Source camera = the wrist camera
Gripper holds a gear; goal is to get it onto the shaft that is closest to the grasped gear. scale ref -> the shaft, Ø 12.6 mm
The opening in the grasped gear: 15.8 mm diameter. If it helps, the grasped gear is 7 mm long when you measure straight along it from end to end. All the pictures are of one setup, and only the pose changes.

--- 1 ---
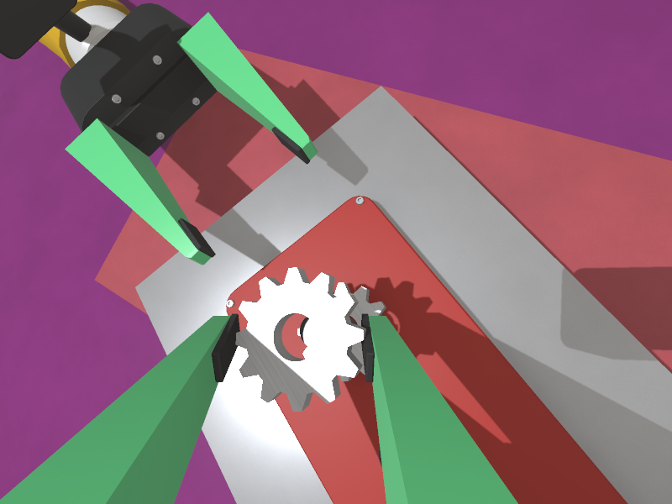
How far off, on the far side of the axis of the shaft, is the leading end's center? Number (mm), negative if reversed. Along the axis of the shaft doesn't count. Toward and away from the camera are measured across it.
2.2
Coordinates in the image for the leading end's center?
(302, 335)

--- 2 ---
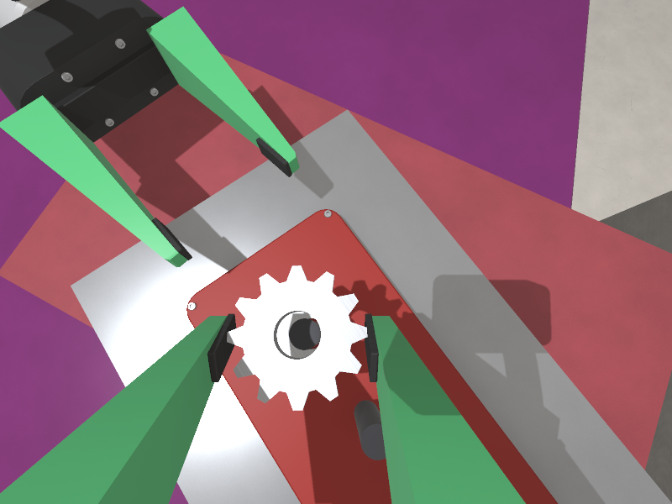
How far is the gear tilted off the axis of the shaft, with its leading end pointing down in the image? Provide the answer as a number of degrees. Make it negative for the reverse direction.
0.0
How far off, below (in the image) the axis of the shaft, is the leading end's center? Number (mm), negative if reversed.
0.0
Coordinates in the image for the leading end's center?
(299, 334)

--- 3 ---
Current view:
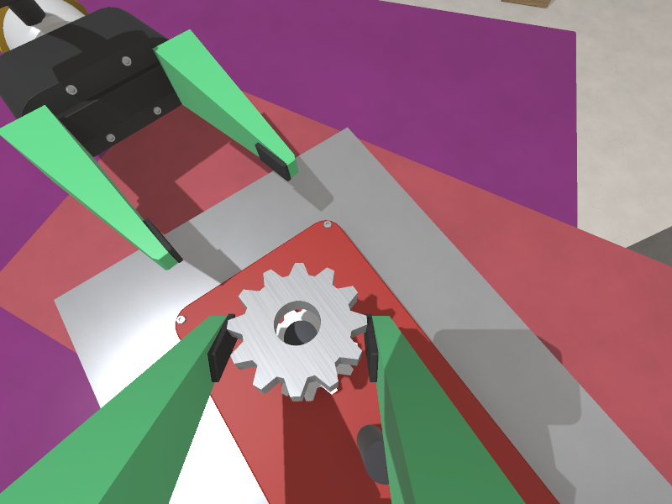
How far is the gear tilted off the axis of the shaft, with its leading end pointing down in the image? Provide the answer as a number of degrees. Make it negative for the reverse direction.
12.9
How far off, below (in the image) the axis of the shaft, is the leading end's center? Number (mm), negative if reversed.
-1.6
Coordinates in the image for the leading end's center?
(299, 330)
